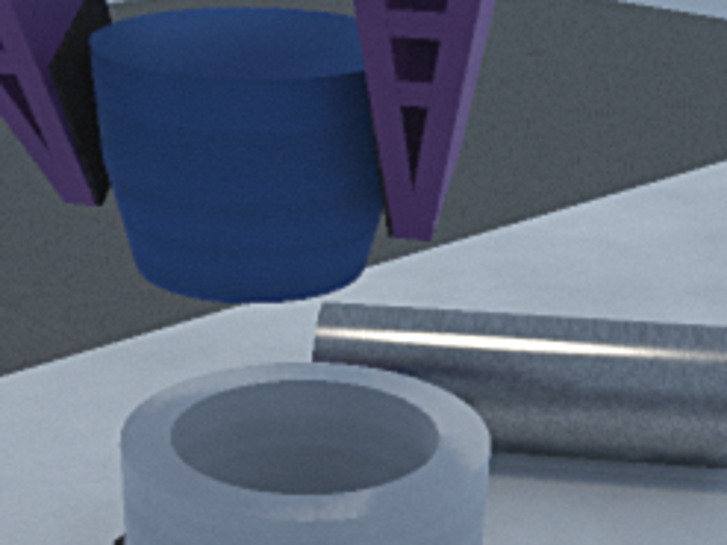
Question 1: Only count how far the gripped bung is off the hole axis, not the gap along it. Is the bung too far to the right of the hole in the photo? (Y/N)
N
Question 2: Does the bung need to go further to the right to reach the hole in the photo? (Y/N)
Y
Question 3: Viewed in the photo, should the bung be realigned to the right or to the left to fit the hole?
Right
